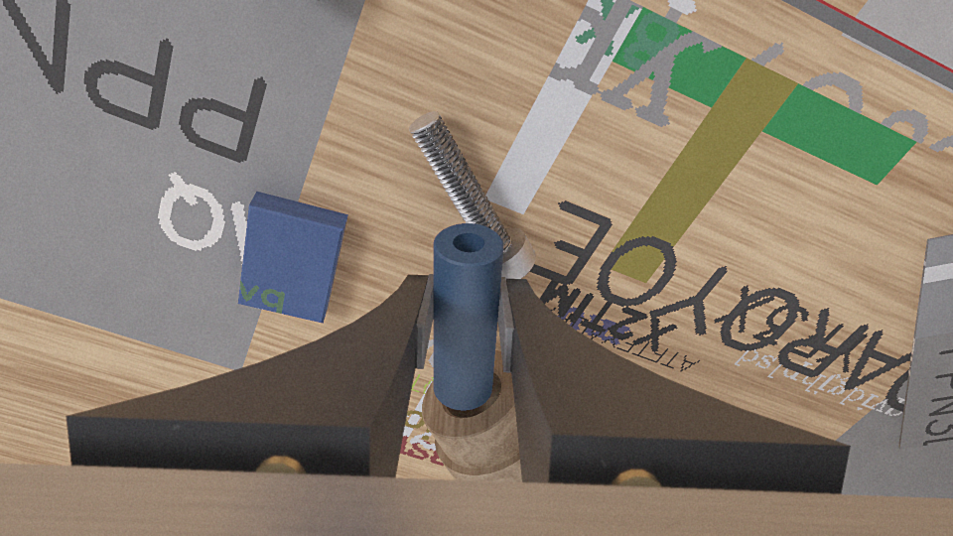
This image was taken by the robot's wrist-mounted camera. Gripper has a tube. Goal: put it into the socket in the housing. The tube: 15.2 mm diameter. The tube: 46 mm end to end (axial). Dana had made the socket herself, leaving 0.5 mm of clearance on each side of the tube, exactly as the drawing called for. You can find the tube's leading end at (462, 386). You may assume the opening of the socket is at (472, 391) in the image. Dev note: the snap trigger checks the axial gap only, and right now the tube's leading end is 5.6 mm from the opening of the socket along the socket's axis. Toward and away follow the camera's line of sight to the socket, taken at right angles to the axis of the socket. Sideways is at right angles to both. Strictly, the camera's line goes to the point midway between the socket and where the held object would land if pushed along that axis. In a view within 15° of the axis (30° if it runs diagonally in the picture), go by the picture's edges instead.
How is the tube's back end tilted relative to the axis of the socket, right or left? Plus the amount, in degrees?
Right, 21.7°
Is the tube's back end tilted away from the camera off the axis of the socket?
No
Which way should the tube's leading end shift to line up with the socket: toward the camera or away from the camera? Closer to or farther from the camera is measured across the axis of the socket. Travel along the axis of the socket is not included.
Away
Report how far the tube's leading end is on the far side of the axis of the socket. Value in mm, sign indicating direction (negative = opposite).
-3.1
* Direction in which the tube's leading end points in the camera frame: [-0.04, 0.77, 0.63]
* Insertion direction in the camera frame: [0.39, 0.74, 0.54]
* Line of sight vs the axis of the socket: 48.3°
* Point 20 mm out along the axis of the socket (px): (440, 339)
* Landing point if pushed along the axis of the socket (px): (471, 400)
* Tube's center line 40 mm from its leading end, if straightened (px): (392, 271)
